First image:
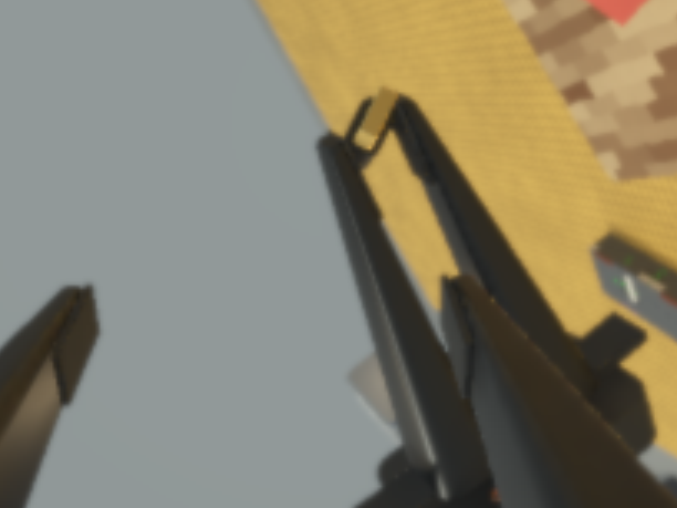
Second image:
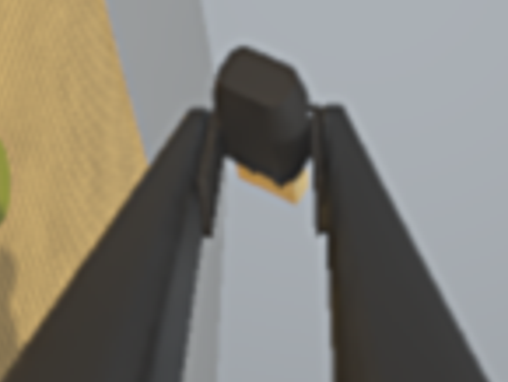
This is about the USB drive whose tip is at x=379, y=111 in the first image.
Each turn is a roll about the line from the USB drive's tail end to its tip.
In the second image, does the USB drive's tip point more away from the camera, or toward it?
away
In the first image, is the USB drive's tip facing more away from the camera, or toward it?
toward
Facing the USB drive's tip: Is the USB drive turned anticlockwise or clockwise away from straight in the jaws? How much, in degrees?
29° anticlockwise
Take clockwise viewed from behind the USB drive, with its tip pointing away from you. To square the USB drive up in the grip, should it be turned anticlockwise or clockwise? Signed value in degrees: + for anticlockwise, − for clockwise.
29
